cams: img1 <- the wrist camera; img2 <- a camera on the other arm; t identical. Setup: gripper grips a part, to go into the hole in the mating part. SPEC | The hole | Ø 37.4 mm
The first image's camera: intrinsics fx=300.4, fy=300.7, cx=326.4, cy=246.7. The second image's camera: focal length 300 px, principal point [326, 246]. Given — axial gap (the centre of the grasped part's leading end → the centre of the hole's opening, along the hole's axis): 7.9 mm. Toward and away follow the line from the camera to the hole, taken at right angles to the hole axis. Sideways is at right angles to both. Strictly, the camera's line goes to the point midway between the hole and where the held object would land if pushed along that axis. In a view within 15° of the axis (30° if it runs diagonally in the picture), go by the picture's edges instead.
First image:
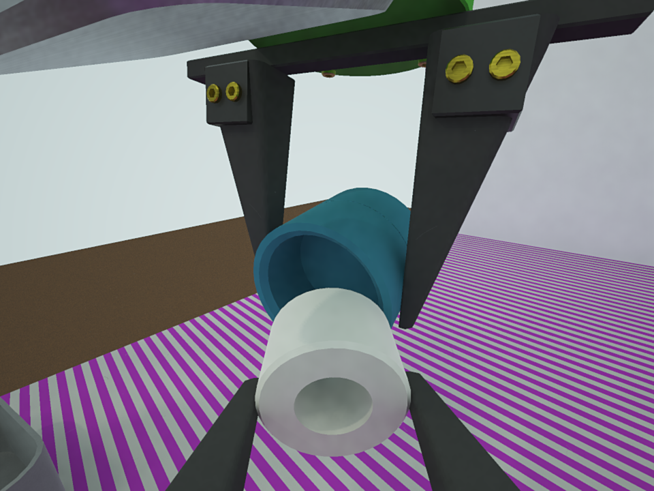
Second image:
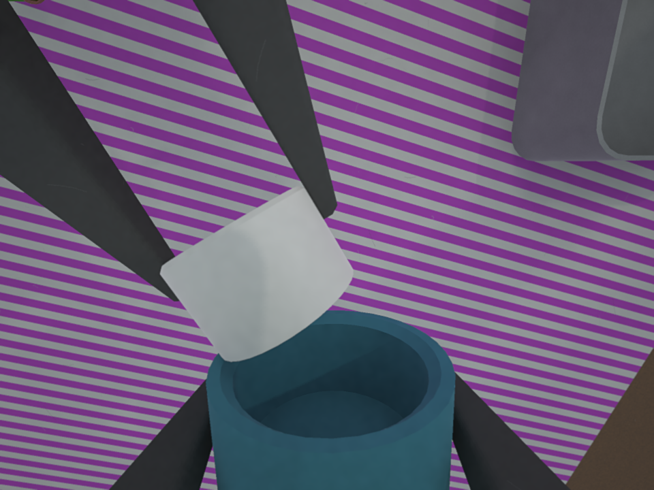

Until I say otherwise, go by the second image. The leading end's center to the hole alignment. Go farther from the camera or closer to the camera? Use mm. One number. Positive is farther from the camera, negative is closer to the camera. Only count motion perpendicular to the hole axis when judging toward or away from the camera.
-7

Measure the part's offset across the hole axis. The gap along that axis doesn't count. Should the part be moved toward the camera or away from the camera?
toward the camera

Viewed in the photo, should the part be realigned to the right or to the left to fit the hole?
Right

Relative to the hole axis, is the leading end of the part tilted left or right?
Right

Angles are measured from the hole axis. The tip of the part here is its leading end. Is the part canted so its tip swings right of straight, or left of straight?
Right
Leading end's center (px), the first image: [330, 340]
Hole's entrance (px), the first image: [315, 297]
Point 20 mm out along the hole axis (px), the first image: [273, 340]
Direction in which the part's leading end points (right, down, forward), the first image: [-0.02, -0.38, 0.93]
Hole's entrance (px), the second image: [329, 354]
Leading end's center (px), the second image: [287, 305]
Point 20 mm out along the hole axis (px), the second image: [327, 256]
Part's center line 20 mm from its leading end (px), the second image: [235, 226]
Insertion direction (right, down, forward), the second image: [0.03, 0.98, 0.18]
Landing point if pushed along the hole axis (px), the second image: [289, 340]
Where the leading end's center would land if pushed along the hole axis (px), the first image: [343, 323]
